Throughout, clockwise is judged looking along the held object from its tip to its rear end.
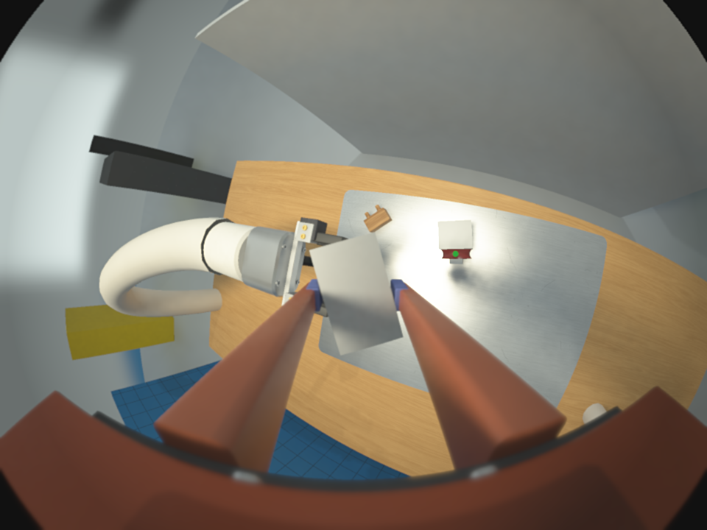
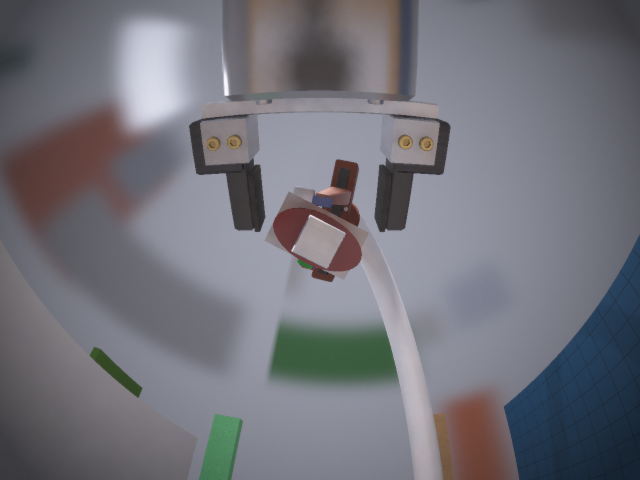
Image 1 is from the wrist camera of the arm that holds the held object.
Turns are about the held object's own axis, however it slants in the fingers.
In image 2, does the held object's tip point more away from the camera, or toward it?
toward
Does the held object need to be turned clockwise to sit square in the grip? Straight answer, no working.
no
